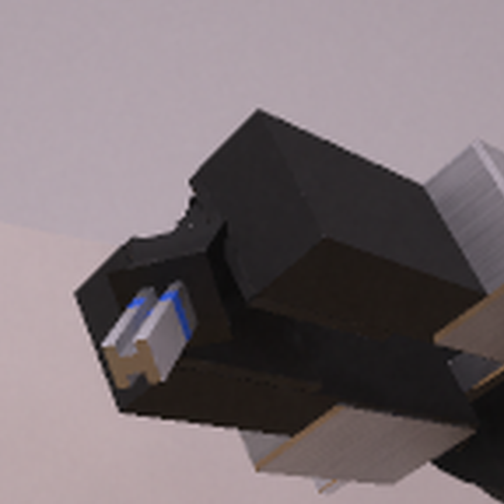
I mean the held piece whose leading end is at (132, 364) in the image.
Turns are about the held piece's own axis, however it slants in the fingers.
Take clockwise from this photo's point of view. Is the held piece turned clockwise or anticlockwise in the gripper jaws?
Clockwise
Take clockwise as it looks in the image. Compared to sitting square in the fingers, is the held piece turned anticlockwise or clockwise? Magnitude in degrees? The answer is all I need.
29° clockwise
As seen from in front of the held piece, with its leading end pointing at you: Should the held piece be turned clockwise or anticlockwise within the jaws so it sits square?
Anticlockwise
